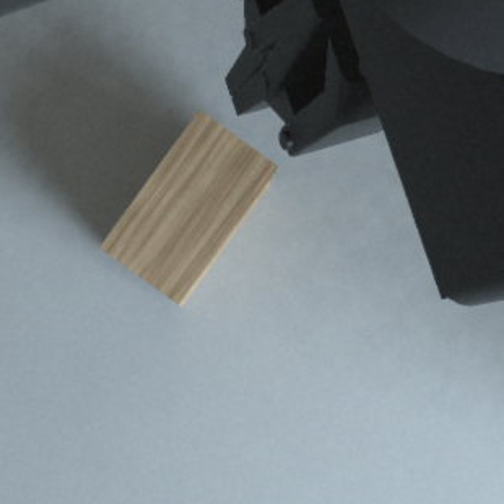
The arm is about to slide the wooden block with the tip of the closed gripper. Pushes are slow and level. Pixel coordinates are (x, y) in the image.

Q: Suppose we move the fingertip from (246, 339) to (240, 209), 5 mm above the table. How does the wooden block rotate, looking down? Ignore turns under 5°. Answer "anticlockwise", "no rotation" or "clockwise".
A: anticlockwise
